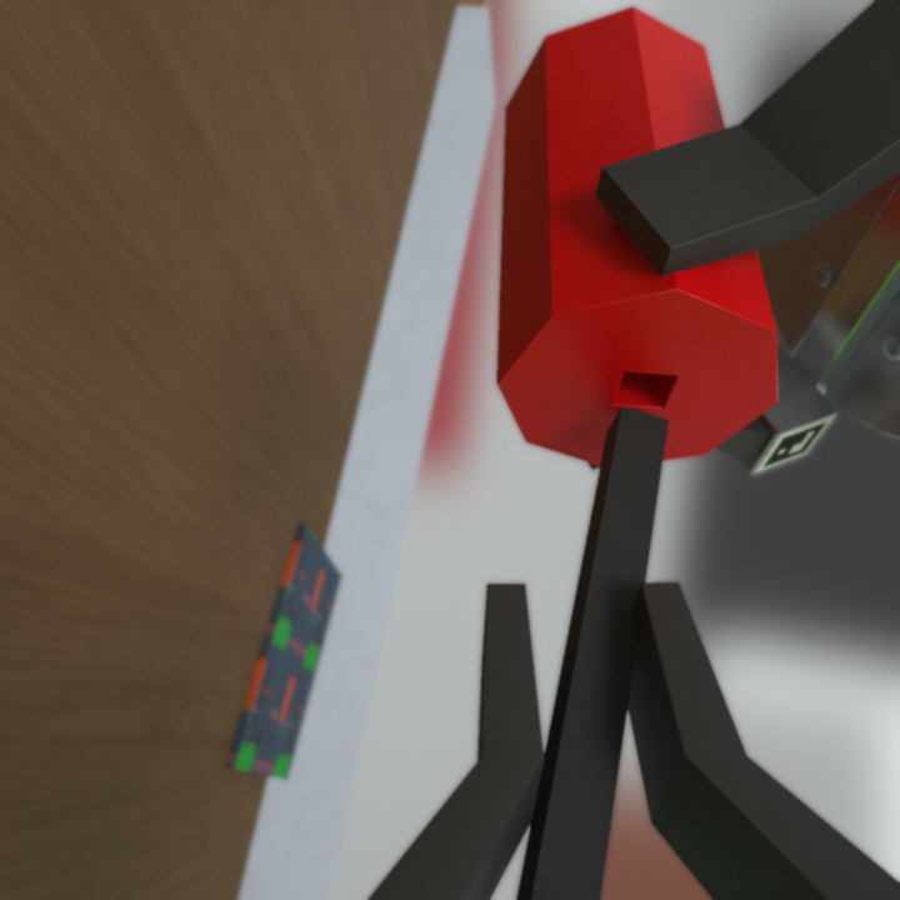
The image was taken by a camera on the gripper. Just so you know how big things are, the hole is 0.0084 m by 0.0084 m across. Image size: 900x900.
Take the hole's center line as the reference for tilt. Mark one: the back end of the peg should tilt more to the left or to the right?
right
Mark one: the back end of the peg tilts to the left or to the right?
left
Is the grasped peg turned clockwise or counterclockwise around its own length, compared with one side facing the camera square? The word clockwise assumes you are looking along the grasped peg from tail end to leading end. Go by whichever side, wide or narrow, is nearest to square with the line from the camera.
Clockwise
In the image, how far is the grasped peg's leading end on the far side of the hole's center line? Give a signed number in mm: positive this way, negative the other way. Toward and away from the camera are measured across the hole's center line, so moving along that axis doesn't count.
5.2
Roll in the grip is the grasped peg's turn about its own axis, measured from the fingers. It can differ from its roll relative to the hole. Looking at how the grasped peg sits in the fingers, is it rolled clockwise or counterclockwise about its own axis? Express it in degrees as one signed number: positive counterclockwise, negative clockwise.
-8
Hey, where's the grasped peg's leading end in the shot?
(637, 425)
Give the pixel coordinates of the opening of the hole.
(643, 391)
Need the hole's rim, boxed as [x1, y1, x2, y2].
[613, 373, 676, 408]
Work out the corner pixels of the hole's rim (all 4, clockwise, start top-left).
(624, 373), (676, 376), (662, 408), (613, 405)
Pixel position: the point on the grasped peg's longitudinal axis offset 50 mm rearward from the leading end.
(587, 720)
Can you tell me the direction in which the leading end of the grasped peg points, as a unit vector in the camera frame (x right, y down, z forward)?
[0.26, -0.81, 0.52]
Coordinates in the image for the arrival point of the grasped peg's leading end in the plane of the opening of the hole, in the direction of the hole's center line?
(635, 411)
